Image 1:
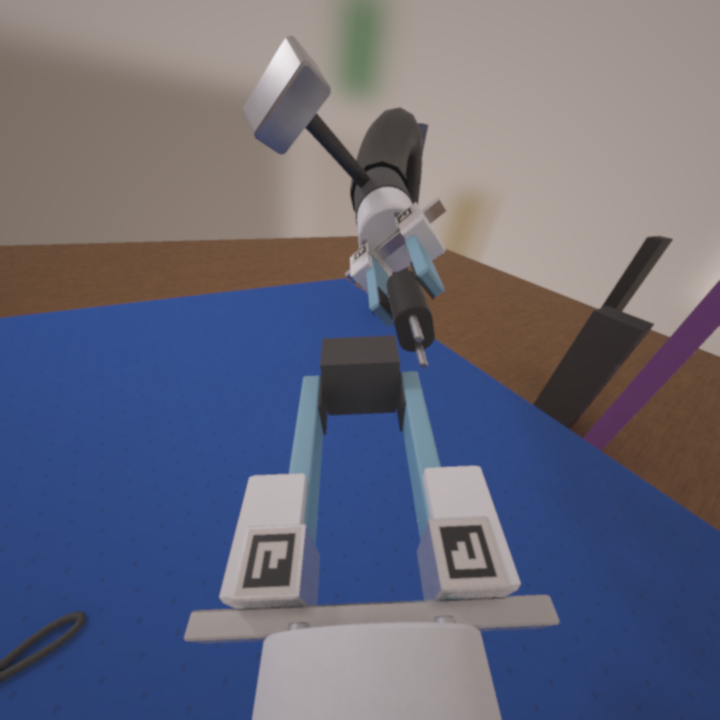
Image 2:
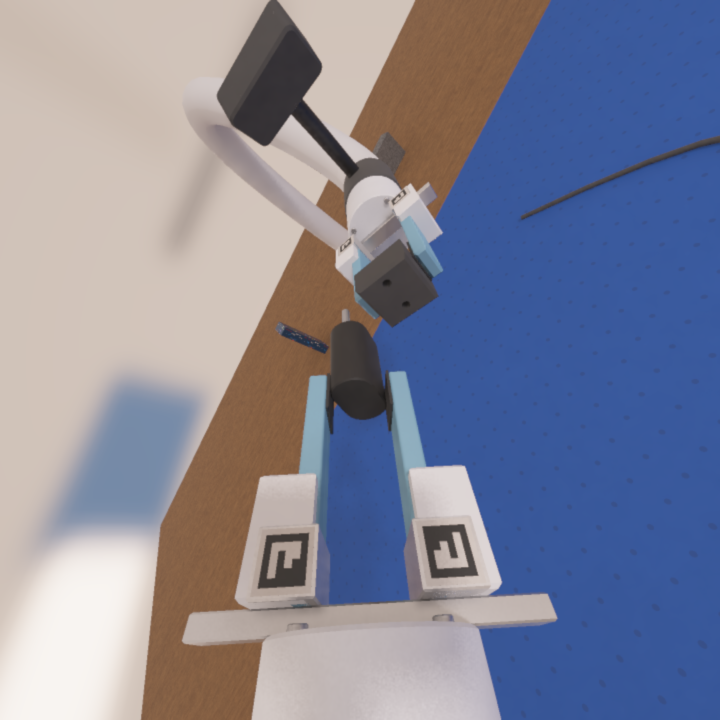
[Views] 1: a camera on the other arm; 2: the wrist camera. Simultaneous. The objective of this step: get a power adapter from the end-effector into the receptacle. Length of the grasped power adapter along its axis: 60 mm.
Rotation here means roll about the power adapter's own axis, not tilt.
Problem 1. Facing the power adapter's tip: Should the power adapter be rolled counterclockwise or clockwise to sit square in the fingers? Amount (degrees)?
24.8° counterclockwise
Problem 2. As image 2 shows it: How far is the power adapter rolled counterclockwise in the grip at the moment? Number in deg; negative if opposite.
+24.8
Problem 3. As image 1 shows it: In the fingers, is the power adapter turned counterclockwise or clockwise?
clockwise
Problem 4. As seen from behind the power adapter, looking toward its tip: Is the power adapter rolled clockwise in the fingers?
no
